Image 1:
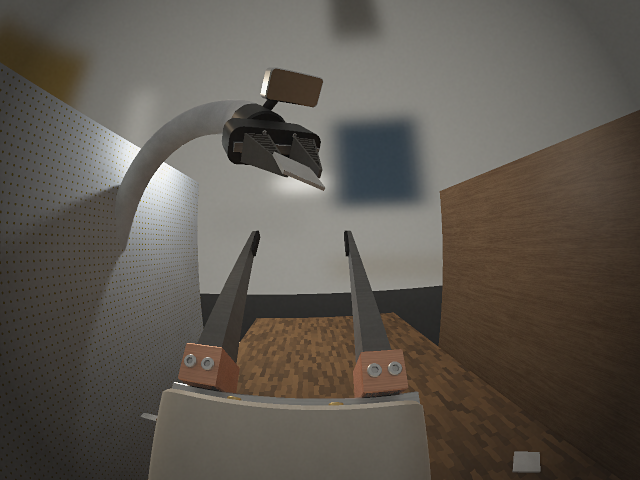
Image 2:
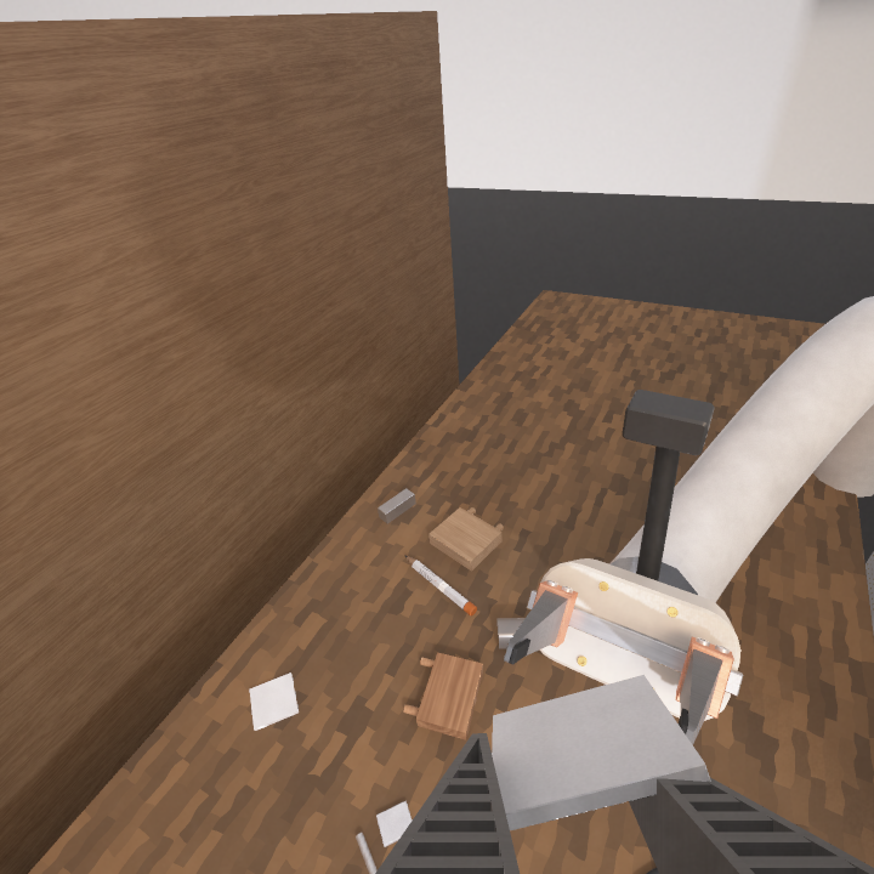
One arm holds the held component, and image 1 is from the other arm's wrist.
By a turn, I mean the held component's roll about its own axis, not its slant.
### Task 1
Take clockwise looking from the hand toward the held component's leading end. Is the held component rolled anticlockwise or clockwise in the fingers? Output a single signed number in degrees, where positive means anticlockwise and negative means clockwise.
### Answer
17.8
